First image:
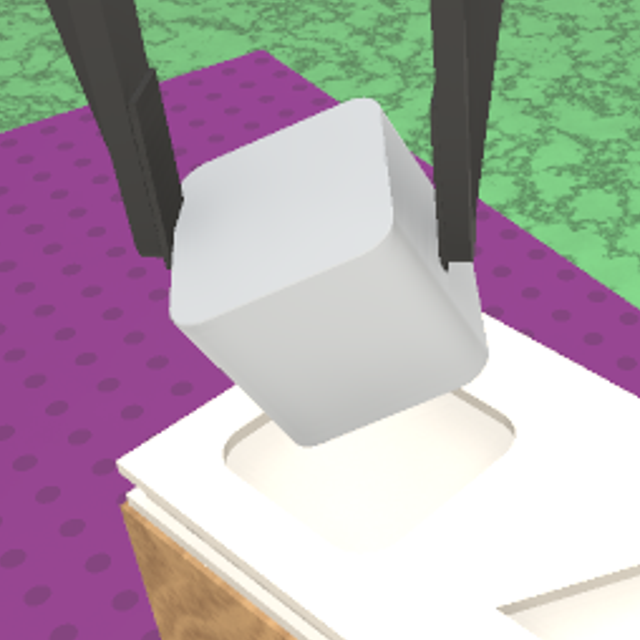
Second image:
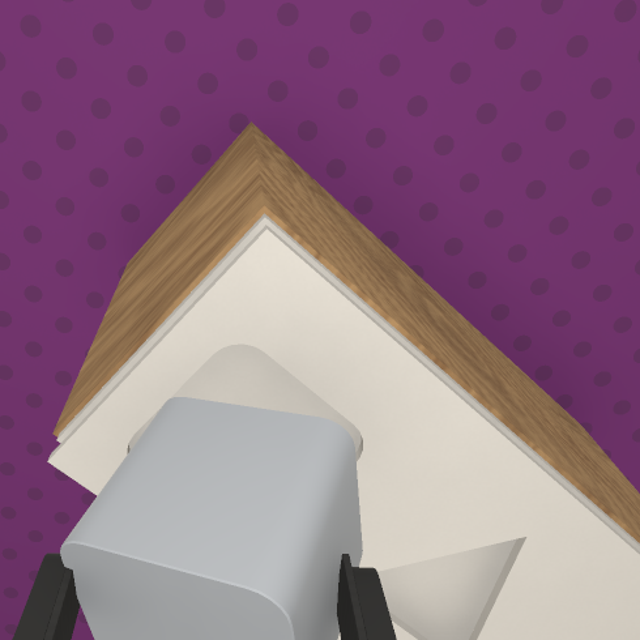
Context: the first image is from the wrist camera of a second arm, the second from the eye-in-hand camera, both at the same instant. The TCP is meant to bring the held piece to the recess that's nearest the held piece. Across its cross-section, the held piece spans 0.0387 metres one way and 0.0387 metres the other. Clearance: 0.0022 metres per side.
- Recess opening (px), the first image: [371, 441]
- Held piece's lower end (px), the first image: [382, 334]
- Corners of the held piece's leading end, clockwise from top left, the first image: [285, 299], [465, 224], [493, 375], [290, 457]
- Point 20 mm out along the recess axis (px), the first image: [361, 360]
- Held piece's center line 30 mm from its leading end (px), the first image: [297, 229]
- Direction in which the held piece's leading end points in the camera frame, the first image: [0.33, 0.61, 0.72]
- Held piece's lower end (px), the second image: [262, 481]
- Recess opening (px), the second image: [244, 450]
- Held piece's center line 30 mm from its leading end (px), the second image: [199, 612]
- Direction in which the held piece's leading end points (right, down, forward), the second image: [0.39, -0.52, 0.76]
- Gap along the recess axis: 20 mm
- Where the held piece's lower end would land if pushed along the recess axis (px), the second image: [259, 425]
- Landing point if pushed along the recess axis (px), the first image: [391, 416]
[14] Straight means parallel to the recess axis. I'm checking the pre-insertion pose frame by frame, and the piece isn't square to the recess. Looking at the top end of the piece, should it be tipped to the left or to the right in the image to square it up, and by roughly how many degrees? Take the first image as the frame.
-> To the right, about 23°
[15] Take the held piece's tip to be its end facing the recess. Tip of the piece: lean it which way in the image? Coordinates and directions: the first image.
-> Left
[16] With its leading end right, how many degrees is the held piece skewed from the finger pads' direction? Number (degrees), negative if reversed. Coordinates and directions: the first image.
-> 21
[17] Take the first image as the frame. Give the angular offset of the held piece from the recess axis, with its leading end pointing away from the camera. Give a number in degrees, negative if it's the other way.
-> 7
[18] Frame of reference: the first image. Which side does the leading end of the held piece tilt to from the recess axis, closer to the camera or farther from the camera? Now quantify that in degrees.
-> Farther, 7°
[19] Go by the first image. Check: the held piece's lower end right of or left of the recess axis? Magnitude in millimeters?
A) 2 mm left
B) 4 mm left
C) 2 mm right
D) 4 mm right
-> D
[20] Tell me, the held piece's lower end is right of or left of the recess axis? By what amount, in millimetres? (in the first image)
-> Right, 4 mm
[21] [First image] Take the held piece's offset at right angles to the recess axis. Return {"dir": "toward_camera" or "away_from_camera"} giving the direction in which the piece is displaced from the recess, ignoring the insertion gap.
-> {"dir": "away_from_camera"}
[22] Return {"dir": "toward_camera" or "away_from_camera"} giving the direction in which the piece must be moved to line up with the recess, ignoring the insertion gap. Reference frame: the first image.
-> {"dir": "toward_camera"}
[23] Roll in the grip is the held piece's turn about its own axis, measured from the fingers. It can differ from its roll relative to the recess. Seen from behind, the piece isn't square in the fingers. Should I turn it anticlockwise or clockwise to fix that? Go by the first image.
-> clockwise
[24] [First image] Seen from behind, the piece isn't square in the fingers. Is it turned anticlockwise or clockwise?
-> anticlockwise
